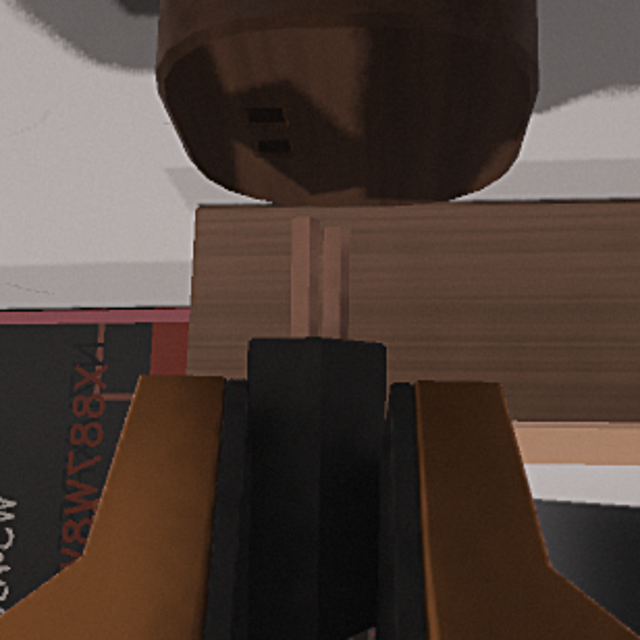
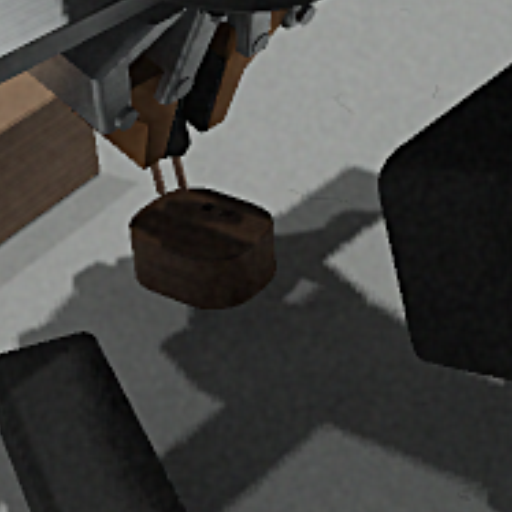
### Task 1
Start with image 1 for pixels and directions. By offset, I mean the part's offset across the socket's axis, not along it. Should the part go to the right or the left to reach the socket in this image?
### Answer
The left
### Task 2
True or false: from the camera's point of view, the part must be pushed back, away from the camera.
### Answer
False
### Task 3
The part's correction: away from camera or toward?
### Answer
Toward the camera.
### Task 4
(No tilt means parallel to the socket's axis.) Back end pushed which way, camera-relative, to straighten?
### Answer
Toward the camera.
